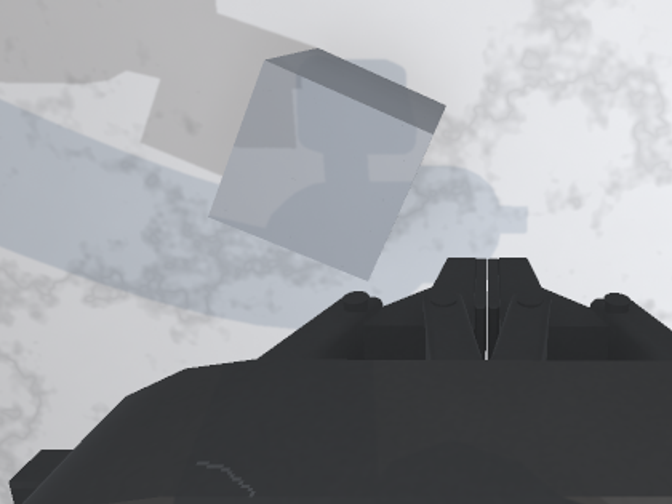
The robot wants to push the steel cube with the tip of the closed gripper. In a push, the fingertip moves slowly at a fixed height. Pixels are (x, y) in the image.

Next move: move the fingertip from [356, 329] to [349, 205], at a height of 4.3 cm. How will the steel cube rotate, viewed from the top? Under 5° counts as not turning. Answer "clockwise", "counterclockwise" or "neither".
counterclockwise
